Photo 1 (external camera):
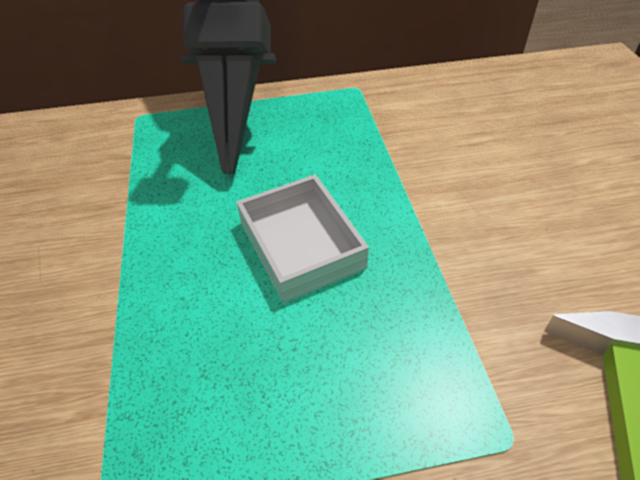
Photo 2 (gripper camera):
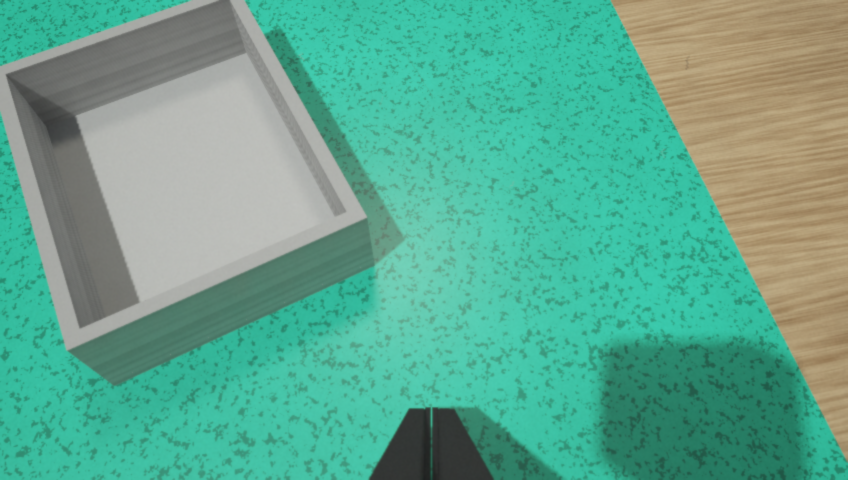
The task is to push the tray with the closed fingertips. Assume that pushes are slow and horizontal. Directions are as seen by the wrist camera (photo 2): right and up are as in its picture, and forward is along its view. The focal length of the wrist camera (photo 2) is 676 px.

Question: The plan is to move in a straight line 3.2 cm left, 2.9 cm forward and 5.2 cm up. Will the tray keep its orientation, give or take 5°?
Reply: No.
